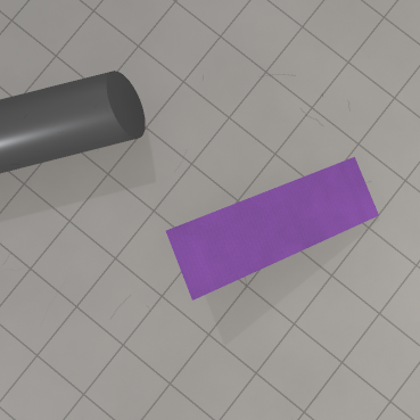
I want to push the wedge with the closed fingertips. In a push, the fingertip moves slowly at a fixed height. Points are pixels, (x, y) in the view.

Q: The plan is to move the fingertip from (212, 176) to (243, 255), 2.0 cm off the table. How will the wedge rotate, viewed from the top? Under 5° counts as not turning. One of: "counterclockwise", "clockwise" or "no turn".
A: counterclockwise
